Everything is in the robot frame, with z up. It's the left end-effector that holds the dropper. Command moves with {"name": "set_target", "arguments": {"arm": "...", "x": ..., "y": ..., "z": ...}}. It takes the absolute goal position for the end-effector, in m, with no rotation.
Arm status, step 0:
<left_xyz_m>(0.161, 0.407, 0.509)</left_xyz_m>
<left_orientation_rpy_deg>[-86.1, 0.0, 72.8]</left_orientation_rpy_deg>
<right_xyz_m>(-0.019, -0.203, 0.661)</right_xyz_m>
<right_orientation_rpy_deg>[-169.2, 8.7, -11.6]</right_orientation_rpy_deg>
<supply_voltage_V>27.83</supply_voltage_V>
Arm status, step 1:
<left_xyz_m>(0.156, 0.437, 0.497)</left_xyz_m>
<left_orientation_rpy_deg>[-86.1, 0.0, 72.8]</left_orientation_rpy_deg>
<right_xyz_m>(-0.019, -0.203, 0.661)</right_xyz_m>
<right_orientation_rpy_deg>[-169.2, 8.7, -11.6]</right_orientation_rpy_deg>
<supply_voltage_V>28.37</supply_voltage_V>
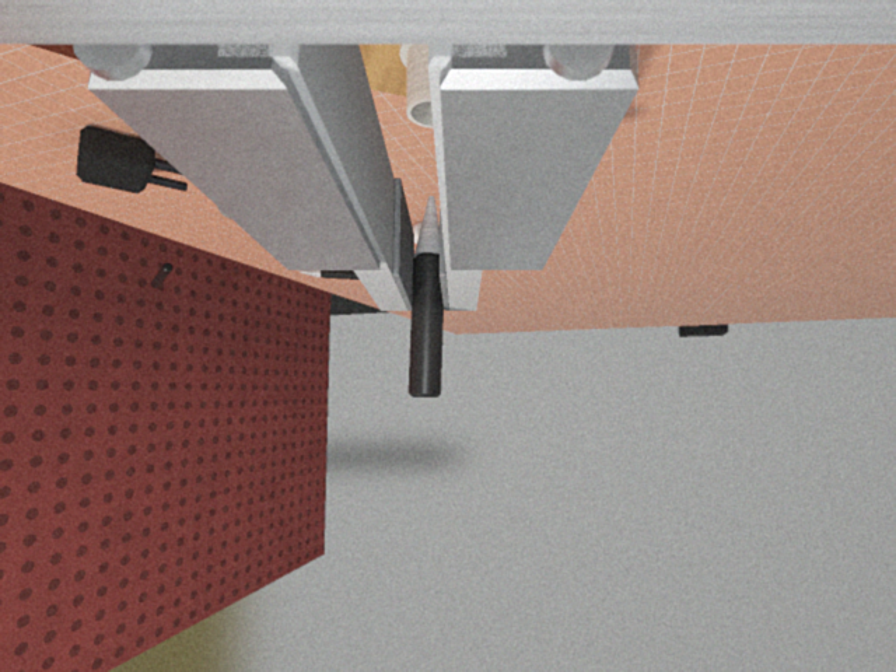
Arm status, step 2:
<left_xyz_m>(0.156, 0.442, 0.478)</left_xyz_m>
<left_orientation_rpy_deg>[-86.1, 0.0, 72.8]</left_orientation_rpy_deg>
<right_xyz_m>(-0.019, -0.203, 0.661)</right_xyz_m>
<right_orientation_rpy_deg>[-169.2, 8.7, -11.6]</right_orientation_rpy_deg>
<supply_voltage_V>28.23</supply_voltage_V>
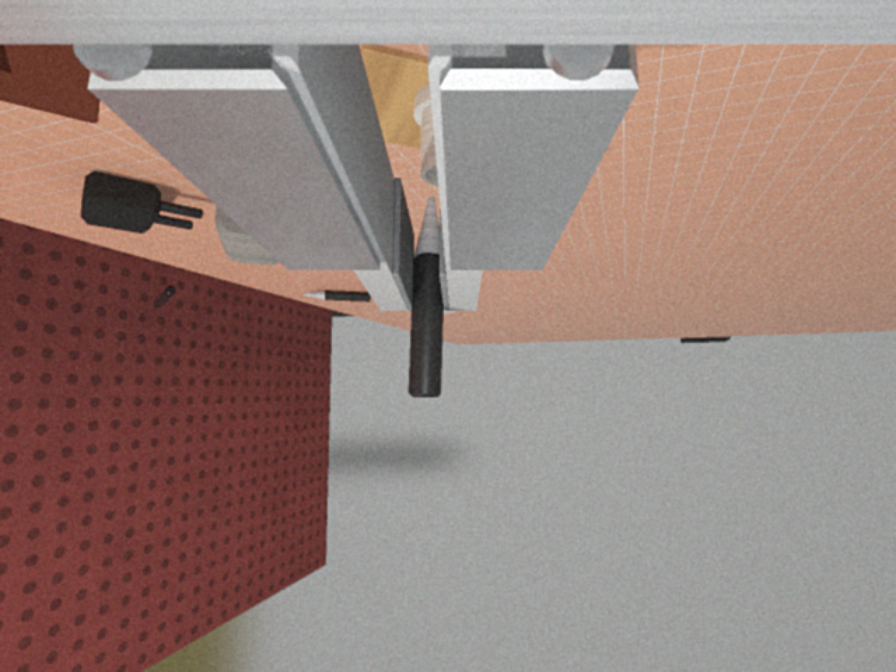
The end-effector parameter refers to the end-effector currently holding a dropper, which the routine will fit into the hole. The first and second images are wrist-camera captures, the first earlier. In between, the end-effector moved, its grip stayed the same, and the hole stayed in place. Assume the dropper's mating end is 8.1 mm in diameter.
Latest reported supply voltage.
28.23 V

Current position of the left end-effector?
(0.156, 0.442, 0.478)

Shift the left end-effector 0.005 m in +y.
{"name": "set_target", "arguments": {"arm": "left", "x": 0.156, "y": 0.447, "z": 0.478}}
